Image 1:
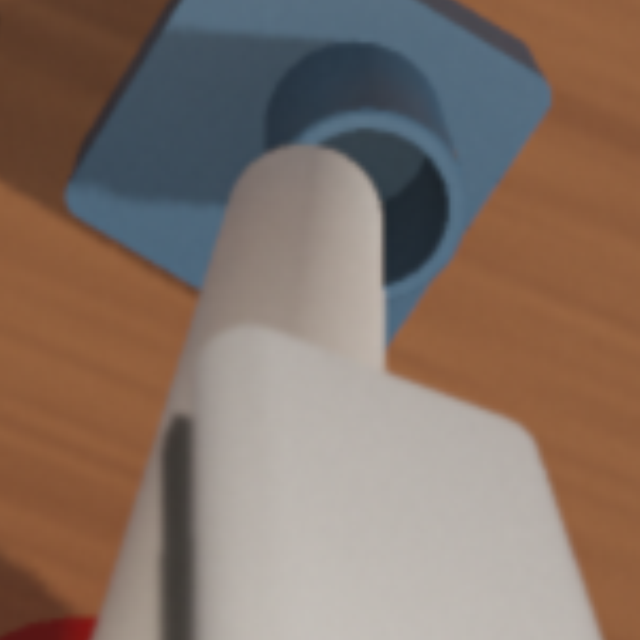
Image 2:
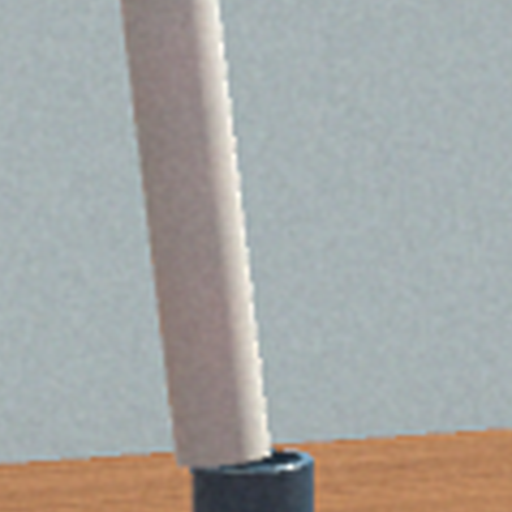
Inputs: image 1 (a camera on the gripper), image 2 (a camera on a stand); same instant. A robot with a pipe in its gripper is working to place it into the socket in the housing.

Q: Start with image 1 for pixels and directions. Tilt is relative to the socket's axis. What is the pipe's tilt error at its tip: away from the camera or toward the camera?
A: The tip is off by 5° away from the camera.
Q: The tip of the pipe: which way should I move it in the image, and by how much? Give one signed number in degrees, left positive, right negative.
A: 2°
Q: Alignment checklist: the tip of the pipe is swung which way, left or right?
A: right
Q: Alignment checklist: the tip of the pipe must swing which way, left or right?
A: left
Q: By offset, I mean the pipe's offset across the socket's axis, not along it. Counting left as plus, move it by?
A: -6.1 mm
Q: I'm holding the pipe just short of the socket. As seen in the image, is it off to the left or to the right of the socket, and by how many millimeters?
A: To the left, 6.1 mm
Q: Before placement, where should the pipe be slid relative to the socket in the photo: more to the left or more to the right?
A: It should be slid more to the right.
